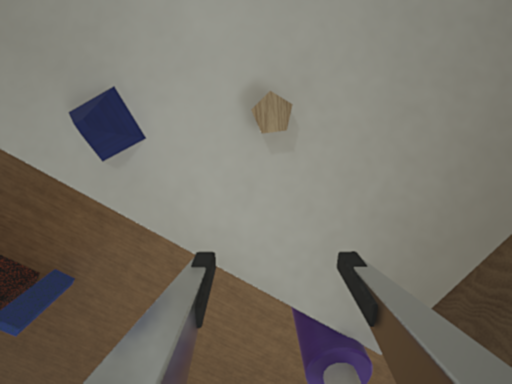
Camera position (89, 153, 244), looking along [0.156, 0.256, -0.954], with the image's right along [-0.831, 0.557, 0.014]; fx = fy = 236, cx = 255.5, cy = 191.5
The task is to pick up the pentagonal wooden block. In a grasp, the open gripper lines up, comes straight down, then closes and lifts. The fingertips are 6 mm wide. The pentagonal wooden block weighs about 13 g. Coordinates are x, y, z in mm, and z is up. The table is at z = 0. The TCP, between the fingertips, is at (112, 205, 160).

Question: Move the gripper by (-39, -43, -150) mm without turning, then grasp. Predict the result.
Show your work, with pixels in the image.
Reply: Open fingertips: (245, 116) and (297, 116)
Their height above the table: 9 mm
Way in: clear.
The fingers overlap it by 14 mm from their tips.
Width at the pads: 33 mm
Once gripped, the pads press on it about 20° from head-on.
Weight: about 13 g
Center of mass: (271, 114), 2 mm horizontally from the middle of where it's gripped
The pads can hold that.
Answer: It's held firmly, and lifts cleanly.
